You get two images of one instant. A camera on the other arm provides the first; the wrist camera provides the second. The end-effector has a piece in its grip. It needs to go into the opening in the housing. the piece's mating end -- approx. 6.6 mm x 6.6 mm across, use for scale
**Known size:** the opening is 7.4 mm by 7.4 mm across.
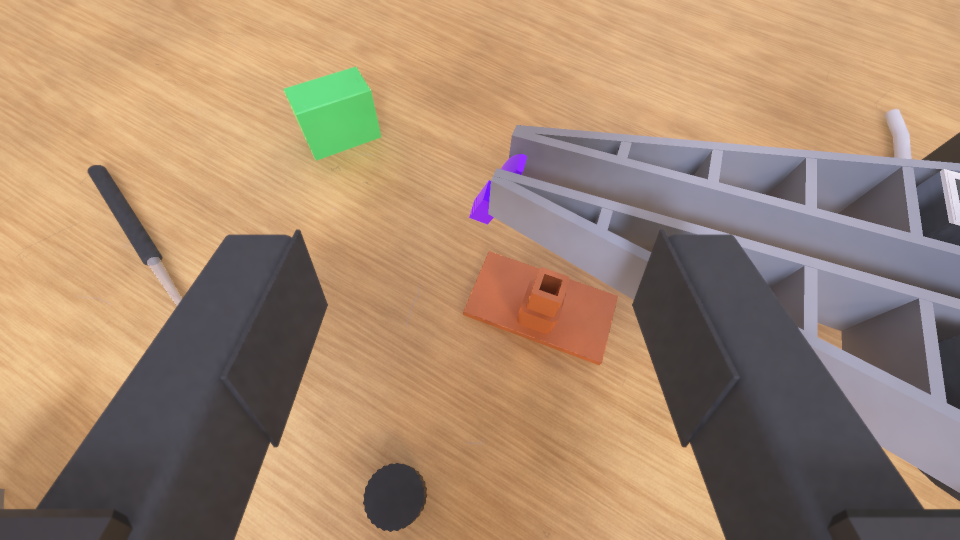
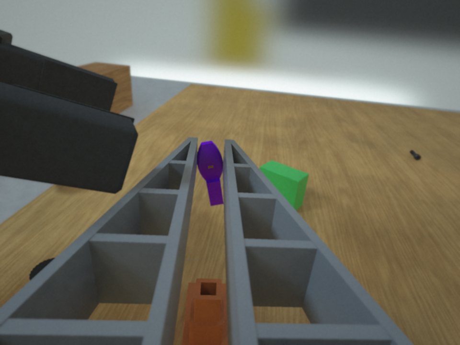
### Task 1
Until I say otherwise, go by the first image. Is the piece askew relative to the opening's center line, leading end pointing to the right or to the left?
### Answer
Left
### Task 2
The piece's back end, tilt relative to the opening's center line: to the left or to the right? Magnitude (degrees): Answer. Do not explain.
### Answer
Right, 16 degrees
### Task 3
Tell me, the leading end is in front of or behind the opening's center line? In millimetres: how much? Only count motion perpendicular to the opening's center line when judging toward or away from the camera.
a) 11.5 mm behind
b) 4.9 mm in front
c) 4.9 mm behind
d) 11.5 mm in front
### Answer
c
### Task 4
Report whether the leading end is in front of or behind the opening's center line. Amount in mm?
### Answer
Behind, 4.9 mm
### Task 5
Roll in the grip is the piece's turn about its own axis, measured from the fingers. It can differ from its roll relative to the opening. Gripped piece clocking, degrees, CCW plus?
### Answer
+9°
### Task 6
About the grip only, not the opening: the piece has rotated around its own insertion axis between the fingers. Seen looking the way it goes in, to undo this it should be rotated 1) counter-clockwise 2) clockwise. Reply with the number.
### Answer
2
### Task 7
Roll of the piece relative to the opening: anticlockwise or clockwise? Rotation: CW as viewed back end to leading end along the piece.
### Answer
Anticlockwise
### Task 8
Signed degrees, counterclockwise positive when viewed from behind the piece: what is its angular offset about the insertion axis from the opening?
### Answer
+7
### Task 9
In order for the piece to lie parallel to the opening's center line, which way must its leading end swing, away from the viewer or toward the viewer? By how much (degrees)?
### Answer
Toward, 11 degrees
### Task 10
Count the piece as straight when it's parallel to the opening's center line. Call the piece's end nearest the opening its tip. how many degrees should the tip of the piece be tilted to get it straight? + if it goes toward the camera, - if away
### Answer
+11°
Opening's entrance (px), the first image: (550, 284)
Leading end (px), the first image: (480, 212)
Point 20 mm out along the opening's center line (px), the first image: (562, 260)
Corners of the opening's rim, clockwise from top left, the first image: (544, 273), (562, 280), (557, 296), (539, 289)
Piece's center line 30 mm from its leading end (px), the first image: (511, 175)
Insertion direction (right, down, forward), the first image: [-0.05, 0.45, 0.89]
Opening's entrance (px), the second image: (208, 288)
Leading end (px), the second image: (216, 200)
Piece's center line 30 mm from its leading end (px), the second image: (209, 156)
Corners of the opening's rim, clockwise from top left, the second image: (201, 282), (216, 282), (216, 295), (200, 295)
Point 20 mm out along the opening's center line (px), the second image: (210, 255)
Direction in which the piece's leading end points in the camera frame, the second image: [0.08, 0.70, 0.71]
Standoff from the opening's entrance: 28.6 mm
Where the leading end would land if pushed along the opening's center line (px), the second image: (213, 244)
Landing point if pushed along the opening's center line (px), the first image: (477, 254)
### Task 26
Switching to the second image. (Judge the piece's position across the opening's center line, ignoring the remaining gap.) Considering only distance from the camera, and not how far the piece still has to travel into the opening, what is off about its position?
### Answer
It is too far from the camera
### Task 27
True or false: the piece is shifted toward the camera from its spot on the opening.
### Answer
False
